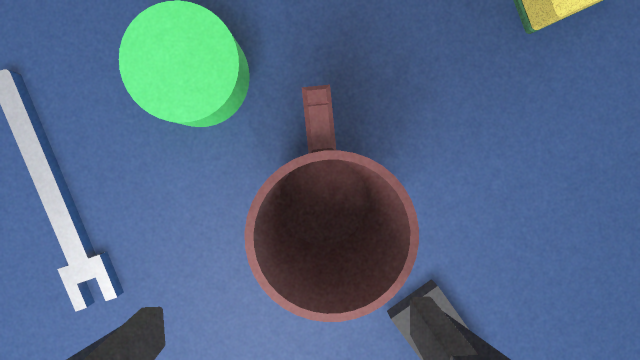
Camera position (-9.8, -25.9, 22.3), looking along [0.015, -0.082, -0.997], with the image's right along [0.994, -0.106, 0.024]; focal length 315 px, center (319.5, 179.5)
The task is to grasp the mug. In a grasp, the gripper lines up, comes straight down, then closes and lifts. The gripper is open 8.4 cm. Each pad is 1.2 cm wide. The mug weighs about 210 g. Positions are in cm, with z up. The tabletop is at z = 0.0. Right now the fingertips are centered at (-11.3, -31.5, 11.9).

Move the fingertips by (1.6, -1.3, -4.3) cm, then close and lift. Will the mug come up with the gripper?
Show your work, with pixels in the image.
Open fingertips: (244, 300) and (418, 293)
Their height above the table: 7.6 cm
Way in: clear.
The fingers overlap it by 2.6 cm from their tips.
They meet a corner or a slope.
That's too steep for friction to hold.
Answer: No.

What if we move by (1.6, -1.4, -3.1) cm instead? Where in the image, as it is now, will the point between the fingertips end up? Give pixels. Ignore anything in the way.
(332, 310)

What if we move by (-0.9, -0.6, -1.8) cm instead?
(271, 313)

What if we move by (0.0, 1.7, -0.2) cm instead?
(283, 271)
